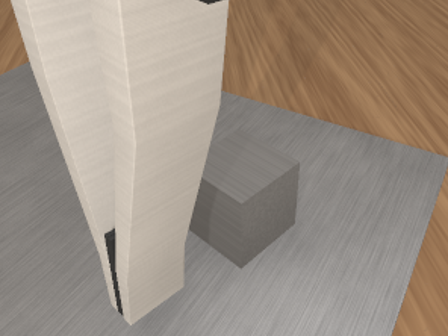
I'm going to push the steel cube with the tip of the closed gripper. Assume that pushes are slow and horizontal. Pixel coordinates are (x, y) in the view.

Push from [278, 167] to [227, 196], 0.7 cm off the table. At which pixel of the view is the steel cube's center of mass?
[240, 195]

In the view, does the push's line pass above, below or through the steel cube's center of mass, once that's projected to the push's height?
Above it

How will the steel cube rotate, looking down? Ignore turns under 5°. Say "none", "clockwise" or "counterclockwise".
counterclockwise
